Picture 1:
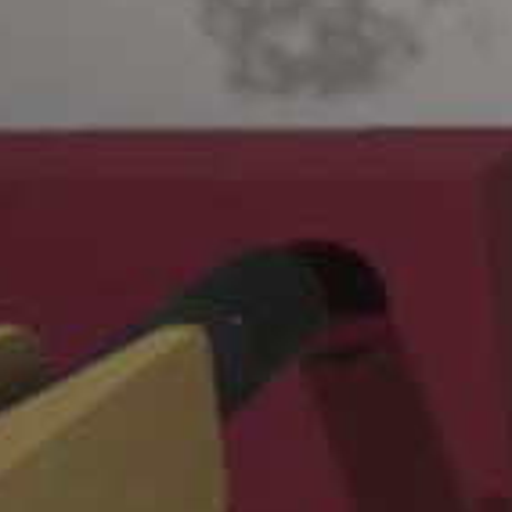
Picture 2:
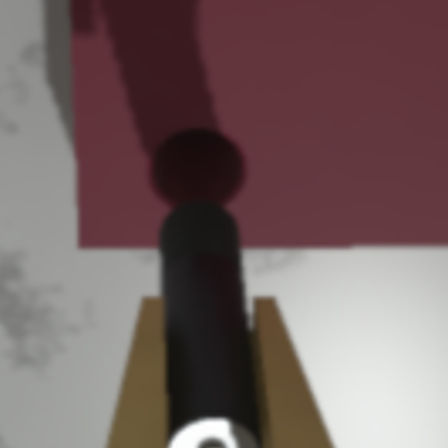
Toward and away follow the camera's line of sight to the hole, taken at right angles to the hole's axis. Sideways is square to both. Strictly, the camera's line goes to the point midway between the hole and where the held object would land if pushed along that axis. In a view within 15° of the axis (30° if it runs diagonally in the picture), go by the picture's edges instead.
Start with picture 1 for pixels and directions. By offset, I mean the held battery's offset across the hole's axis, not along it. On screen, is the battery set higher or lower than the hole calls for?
higher
